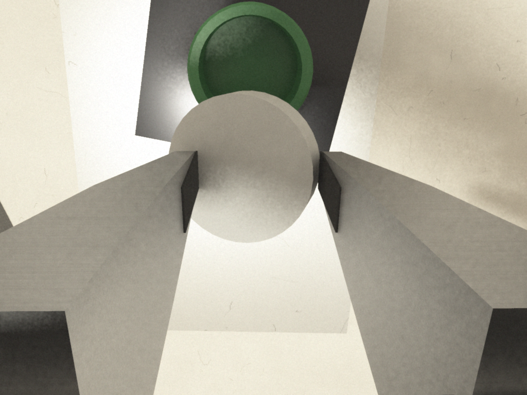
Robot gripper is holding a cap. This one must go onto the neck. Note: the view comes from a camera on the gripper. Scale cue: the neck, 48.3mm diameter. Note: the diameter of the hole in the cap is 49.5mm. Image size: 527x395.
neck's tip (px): (250, 70)
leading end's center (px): (250, 162)
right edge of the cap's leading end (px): (320, 166)
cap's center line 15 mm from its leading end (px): (237, 171)
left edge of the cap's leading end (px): (186, 158)
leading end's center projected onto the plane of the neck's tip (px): (250, 155)
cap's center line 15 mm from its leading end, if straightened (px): (250, 174)
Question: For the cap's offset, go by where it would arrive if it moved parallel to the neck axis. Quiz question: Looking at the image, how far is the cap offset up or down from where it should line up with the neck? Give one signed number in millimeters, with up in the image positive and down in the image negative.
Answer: -33.4 mm
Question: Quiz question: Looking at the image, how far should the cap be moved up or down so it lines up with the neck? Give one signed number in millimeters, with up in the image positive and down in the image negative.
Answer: +33.4 mm
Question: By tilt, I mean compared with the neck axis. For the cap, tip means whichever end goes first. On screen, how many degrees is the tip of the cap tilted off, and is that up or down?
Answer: 3°, down
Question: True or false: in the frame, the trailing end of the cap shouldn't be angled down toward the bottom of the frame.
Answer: False
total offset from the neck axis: 33.4 mm
